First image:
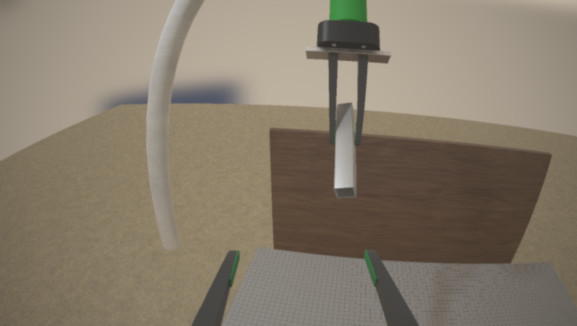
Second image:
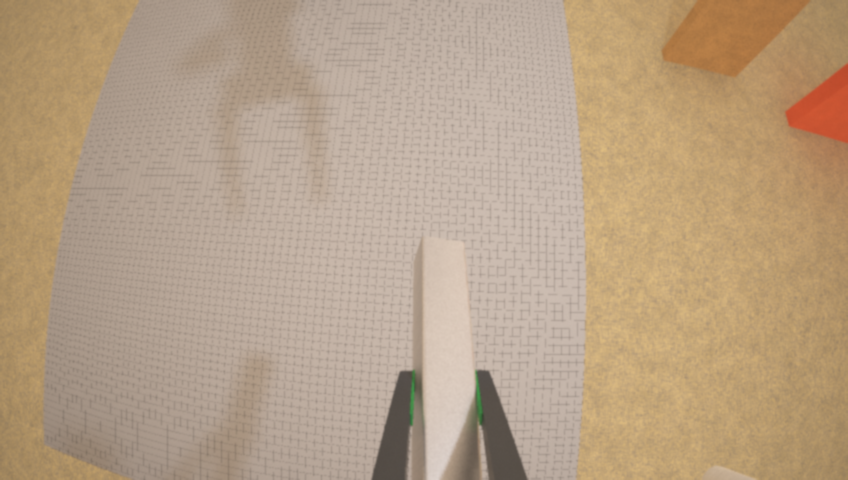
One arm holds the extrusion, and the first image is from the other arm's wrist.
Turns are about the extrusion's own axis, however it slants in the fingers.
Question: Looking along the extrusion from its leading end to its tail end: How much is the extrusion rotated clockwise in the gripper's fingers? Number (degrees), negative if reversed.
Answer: -13.6
